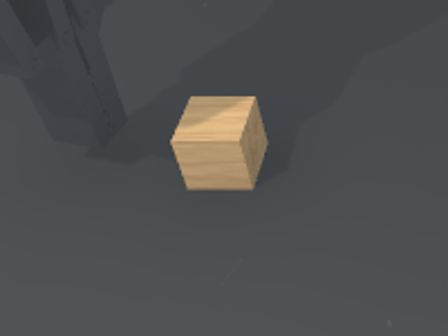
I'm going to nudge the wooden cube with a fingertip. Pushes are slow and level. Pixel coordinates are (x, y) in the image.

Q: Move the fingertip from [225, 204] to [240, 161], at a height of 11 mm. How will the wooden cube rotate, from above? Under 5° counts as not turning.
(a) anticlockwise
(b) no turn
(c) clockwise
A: a

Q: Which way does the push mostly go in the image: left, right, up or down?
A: up
